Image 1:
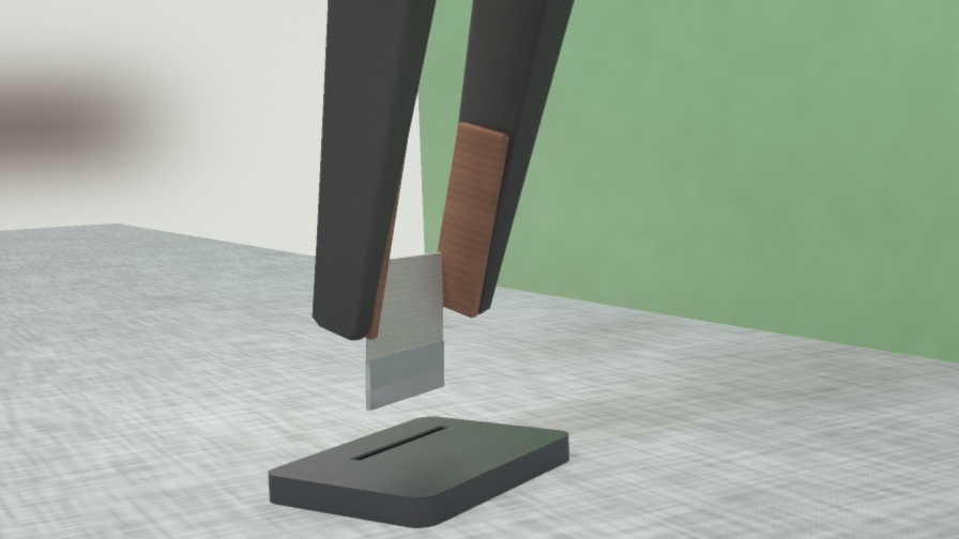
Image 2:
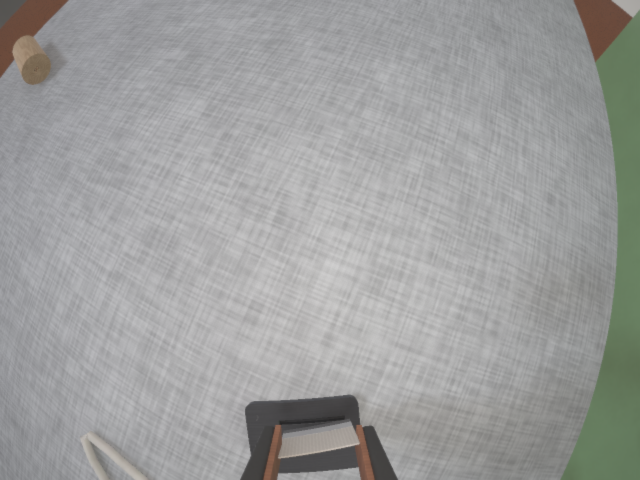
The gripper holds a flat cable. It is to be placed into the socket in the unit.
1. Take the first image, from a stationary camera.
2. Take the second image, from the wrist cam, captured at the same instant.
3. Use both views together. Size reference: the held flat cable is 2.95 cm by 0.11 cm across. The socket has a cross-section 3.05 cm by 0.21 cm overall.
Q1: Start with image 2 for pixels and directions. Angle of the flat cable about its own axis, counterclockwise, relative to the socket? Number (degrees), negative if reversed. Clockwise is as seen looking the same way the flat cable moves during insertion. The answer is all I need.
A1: +5.7
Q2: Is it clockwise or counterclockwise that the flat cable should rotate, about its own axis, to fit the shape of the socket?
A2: clockwise
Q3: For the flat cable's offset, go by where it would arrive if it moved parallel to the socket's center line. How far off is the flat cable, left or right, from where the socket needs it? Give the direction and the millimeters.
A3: 2 mm right
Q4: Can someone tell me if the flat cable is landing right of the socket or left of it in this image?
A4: It's landing right of it.
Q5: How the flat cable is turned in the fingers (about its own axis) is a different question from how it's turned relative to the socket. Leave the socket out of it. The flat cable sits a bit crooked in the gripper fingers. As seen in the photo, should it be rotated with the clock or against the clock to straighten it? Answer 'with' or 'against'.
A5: with
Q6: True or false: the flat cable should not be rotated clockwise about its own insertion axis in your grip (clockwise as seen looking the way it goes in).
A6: False
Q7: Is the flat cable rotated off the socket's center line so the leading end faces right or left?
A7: left
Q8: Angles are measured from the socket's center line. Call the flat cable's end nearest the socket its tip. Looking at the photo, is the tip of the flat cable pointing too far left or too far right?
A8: It's pointing too far left.
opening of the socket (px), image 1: (402, 442)
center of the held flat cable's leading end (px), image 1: (407, 397)
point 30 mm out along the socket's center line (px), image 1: (395, 295)
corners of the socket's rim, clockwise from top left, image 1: (351, 458), (440, 425), (448, 426), (359, 460)
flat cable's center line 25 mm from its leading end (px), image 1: (405, 275)
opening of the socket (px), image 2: (311, 421)
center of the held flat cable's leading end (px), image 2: (316, 426)
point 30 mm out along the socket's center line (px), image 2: (310, 444)
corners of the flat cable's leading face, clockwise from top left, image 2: (284, 430), (349, 418), (349, 420), (284, 432)
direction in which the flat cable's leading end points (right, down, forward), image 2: [-0.04, 0.25, 0.97]
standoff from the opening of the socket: 9 mm
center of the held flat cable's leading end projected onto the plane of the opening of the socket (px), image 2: (316, 420)
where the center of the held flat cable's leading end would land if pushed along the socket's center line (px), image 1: (408, 439)
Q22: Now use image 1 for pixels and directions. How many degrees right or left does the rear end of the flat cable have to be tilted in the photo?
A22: 1.8° left.
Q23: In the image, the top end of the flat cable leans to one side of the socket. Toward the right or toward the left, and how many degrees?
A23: Toward the right, 1.8°
